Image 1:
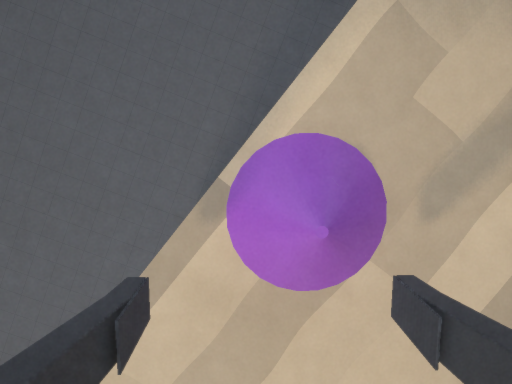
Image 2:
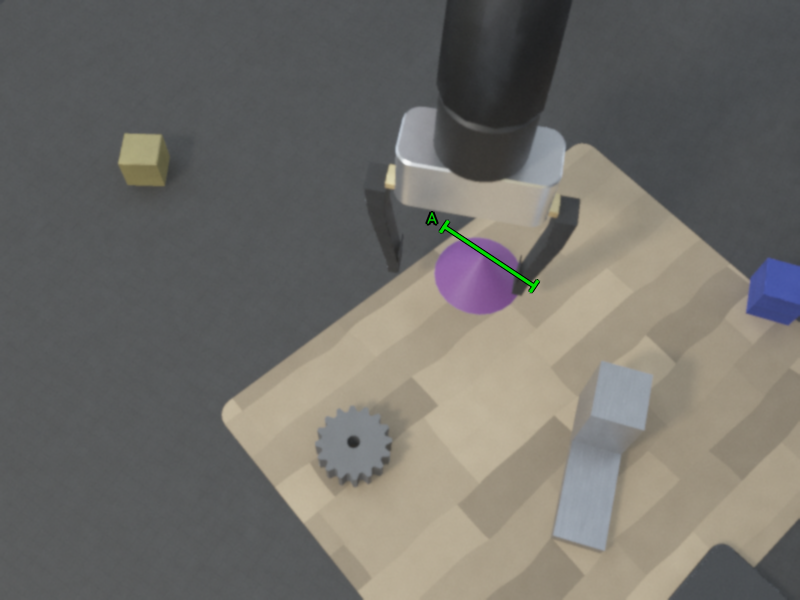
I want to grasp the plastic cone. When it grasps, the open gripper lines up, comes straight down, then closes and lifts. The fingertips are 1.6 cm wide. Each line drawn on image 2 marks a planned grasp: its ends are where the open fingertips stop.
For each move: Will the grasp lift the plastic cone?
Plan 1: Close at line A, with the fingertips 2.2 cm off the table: No.
